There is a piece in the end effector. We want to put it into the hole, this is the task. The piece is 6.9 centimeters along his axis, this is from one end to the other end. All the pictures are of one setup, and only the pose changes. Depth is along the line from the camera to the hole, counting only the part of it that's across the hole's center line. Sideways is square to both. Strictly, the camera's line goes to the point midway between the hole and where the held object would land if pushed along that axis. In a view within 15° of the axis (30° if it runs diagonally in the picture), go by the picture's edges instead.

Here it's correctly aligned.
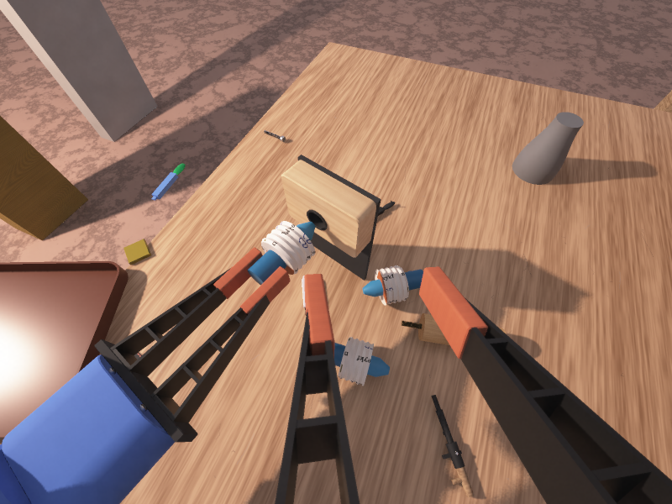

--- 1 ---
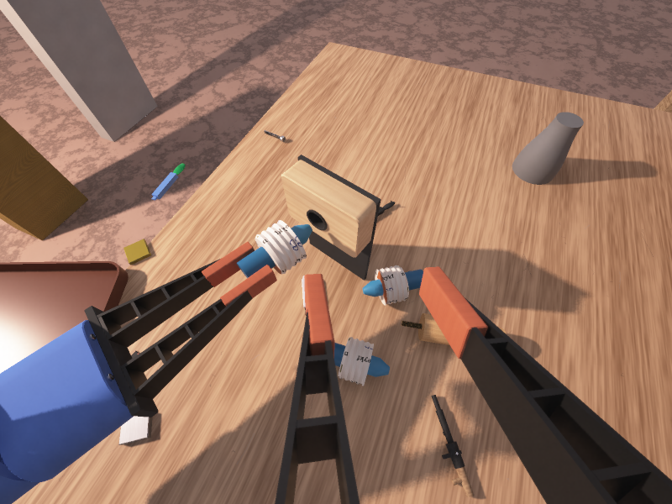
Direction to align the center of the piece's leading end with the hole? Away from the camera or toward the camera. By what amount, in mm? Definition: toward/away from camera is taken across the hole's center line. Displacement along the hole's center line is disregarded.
0 mm
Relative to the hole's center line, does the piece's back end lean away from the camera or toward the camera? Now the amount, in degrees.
away, 6 deg
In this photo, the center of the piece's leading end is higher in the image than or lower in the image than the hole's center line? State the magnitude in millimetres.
0 mm
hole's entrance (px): (316, 220)

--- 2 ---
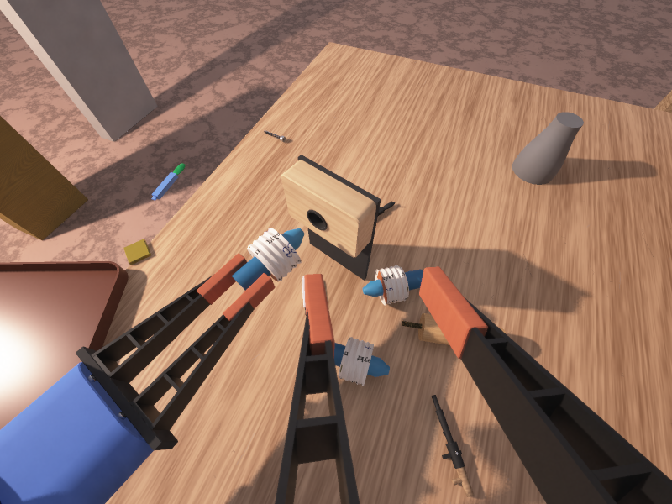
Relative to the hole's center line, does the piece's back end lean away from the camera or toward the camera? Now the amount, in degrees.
away, 7 deg
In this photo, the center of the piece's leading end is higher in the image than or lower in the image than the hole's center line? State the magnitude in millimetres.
higher, 2 mm
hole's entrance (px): (316, 220)

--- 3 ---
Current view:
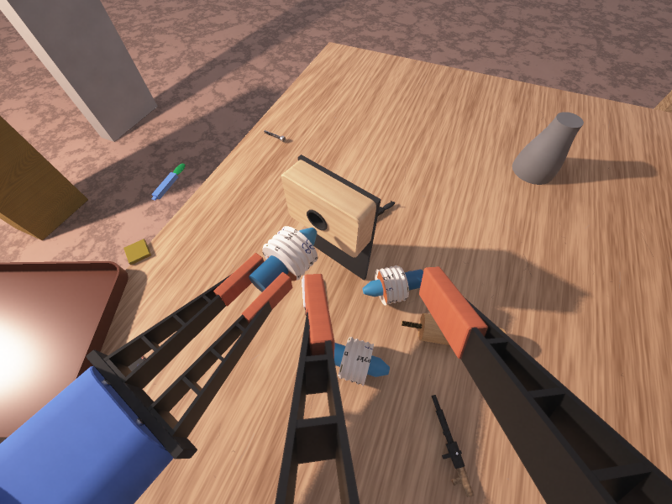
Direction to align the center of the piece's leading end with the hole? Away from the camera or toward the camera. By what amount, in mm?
away, 3 mm
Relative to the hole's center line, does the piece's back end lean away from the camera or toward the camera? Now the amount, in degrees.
toward, 3 deg
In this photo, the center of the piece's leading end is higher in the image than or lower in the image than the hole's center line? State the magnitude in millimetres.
lower, 5 mm
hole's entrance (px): (316, 220)

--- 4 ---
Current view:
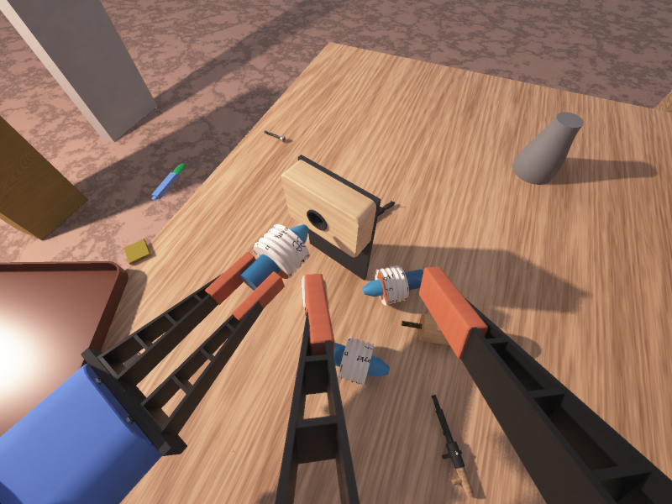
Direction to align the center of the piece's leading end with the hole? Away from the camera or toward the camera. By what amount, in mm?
away, 2 mm
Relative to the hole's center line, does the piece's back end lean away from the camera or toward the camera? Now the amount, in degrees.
toward, 1 deg
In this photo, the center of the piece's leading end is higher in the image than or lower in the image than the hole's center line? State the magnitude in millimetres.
higher, 2 mm
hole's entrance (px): (316, 220)

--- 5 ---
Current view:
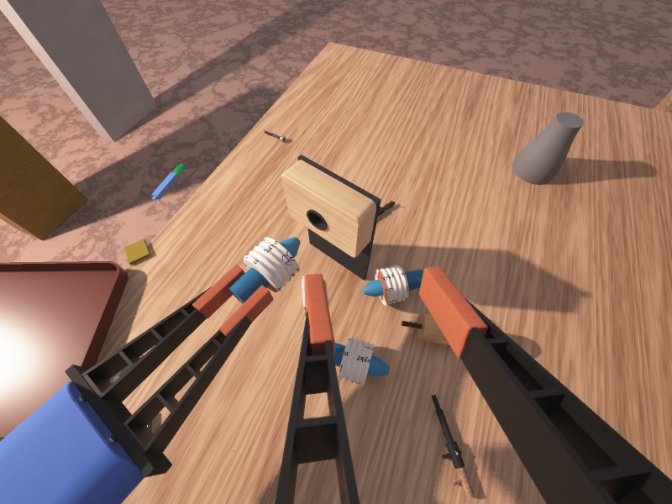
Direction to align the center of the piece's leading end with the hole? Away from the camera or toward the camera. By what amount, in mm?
0 mm
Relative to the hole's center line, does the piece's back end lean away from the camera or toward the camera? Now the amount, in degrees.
0 deg
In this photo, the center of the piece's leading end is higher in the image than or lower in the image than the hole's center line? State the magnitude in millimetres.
0 mm
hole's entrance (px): (316, 220)

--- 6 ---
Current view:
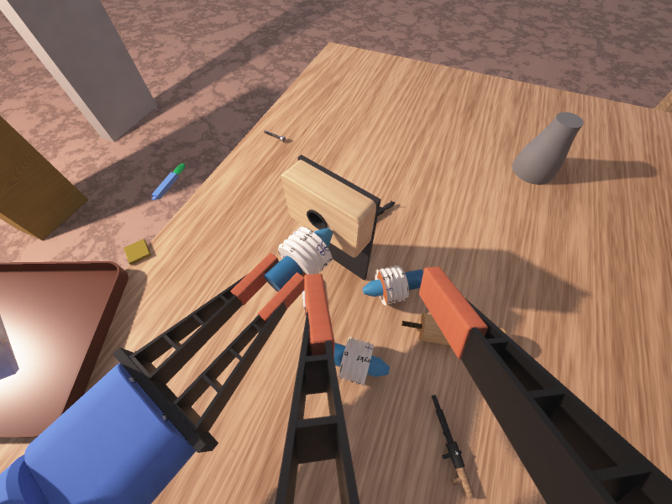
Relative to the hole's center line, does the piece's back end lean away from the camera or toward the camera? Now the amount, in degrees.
away, 1 deg
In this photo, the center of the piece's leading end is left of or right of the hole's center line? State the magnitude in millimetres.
right, 15 mm
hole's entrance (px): (316, 220)
